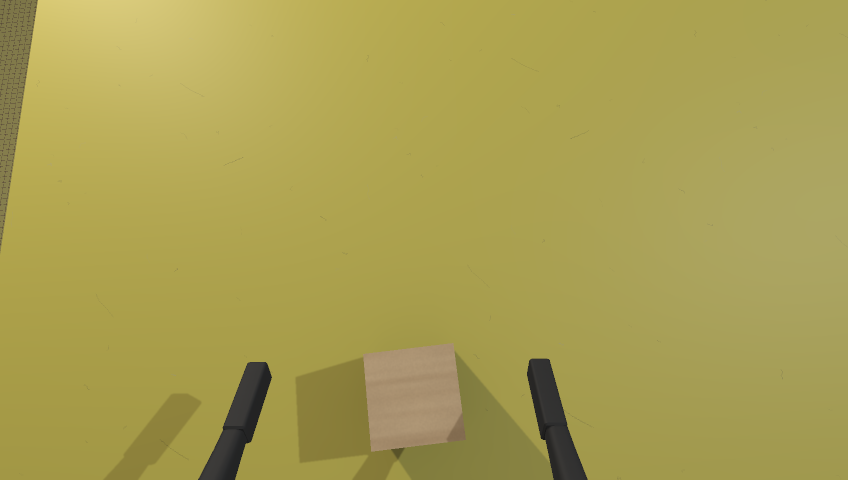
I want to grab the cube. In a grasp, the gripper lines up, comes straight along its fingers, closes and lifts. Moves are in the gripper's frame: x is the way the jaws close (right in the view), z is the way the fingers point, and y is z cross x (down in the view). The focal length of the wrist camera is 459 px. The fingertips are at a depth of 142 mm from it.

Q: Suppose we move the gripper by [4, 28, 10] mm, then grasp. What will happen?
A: It's held firmly, and lifts cleanly.

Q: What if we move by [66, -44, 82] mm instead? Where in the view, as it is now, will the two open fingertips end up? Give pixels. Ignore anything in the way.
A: [467, 128] and [669, 125]
